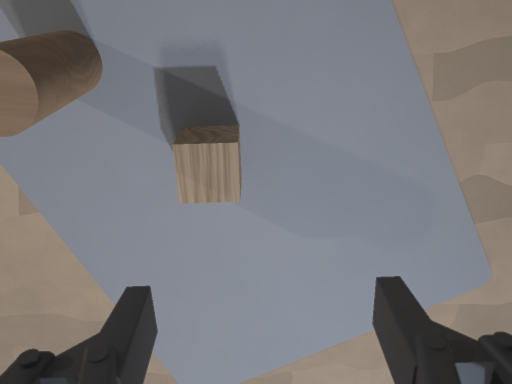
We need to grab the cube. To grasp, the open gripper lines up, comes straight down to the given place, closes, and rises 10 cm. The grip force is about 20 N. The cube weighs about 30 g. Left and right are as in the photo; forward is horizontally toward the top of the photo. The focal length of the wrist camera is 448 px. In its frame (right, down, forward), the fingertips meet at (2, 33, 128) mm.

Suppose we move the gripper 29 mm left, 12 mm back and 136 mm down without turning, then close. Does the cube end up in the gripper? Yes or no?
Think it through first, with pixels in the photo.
Open fingertips: (153, 174) and (262, 169)
Their height above the table: 40 mm
Way in: clear.
Between the pads: nothing. They close 3 mm short of it.
Answer: No

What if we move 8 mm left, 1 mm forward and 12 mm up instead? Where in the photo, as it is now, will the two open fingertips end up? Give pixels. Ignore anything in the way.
(115, 335) and (355, 326)
